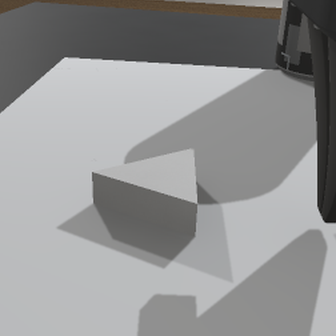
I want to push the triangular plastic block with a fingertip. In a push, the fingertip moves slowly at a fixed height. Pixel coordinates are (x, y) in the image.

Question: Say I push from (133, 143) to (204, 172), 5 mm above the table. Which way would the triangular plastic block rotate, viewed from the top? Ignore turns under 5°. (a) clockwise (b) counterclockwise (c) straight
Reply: a
